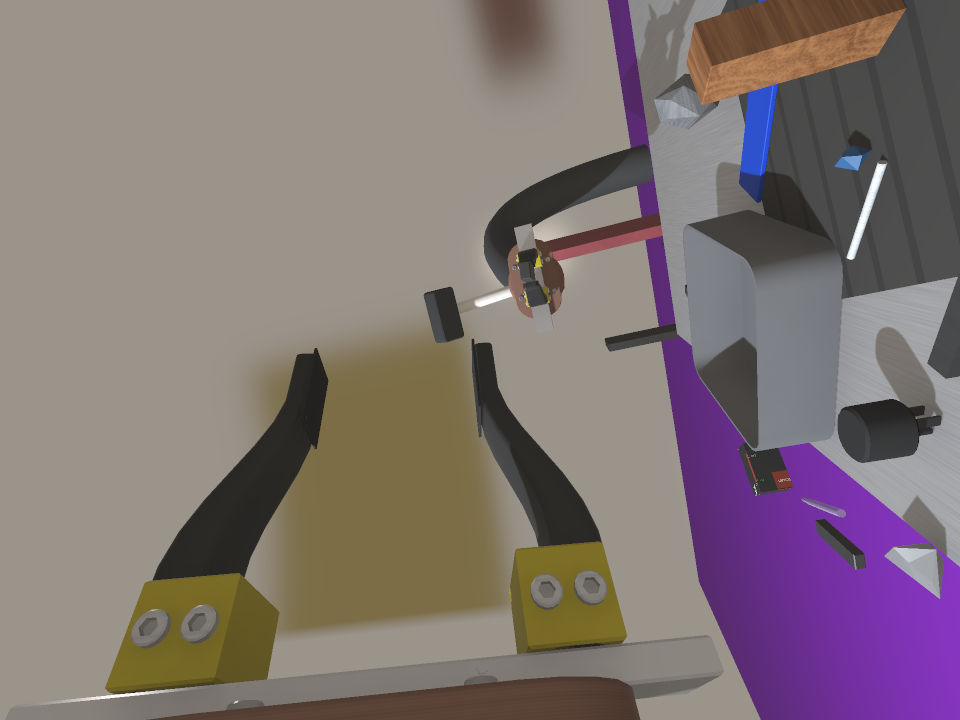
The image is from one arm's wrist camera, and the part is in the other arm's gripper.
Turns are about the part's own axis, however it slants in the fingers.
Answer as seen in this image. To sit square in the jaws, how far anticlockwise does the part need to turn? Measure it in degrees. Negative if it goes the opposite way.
6
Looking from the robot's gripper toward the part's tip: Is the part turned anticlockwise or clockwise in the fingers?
anticlockwise
